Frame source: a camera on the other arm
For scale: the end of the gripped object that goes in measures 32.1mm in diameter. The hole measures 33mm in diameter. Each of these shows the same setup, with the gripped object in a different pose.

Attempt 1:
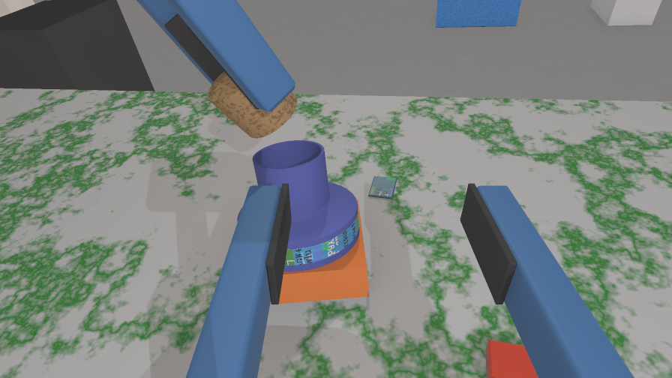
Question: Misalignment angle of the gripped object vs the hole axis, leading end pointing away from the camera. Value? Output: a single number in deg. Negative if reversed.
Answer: 13

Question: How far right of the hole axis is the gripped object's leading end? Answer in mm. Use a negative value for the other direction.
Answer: -4.9
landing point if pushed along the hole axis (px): (278, 150)

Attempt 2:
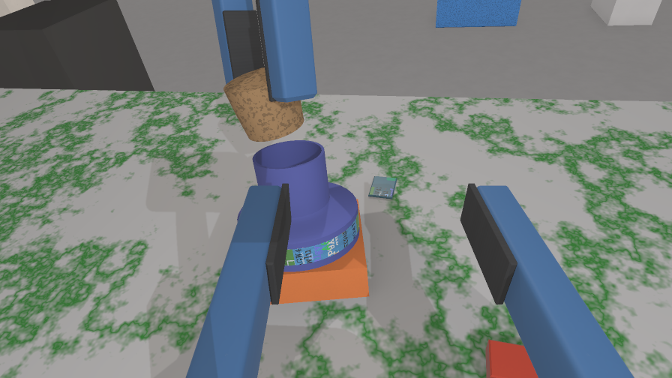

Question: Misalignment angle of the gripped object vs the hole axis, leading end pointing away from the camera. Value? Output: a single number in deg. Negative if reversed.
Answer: 4

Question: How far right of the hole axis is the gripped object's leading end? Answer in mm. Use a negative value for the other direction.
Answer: -4.0
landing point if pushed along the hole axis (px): (279, 148)
